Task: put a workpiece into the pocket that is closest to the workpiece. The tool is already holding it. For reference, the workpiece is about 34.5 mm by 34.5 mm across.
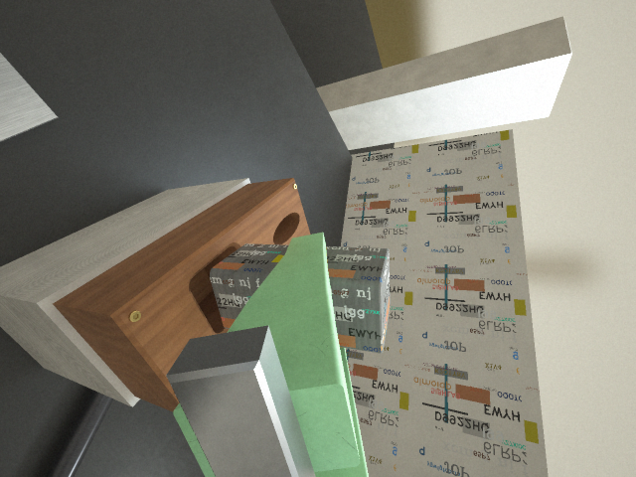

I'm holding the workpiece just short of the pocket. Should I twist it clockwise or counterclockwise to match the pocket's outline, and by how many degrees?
Counterclockwise, 9 degrees.

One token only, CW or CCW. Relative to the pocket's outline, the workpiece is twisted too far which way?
CW

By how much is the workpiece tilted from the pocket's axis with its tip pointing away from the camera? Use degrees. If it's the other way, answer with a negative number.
-7

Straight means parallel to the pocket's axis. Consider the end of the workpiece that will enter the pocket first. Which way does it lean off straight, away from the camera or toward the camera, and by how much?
Toward the camera, 7°

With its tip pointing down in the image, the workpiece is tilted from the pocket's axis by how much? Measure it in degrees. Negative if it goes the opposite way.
-1

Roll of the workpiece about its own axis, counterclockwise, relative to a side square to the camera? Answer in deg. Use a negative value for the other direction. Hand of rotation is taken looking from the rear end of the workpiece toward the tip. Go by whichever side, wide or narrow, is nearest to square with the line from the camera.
34

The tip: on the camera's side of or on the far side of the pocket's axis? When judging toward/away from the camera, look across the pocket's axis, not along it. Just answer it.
Camera's side

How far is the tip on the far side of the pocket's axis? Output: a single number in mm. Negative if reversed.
-2.8

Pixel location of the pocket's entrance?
(228,288)

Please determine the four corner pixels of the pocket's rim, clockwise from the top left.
(188,283), (236,242), (258,292), (220,337)

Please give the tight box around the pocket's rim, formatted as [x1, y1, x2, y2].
[188, 242, 258, 337]

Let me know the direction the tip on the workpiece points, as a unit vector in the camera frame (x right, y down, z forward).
[-0.94, -0.02, 0.34]

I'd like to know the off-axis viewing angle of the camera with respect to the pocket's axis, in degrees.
46°

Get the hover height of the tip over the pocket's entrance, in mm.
8.0 mm

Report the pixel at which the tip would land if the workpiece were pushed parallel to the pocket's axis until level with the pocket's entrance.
(225,283)

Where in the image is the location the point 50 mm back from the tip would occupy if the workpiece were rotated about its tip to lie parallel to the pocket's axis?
(321,290)
